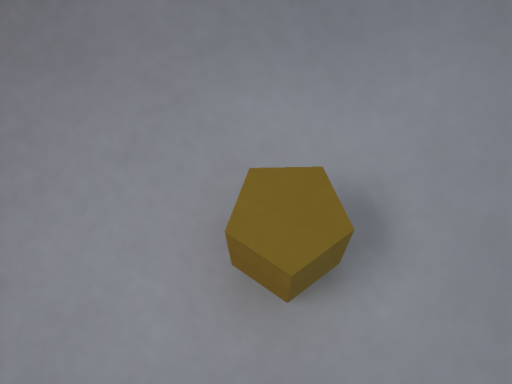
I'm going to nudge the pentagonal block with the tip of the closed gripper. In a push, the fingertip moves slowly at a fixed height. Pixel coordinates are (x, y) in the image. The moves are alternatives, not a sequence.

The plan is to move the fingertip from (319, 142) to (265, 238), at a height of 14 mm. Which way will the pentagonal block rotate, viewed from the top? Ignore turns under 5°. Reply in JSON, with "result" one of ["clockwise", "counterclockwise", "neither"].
{"result": "counterclockwise"}

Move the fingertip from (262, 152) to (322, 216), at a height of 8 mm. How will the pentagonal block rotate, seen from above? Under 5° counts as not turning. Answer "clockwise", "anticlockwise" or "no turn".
clockwise

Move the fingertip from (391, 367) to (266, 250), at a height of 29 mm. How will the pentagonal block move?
It slides, and turns clockwise by about 35° (seen from above).
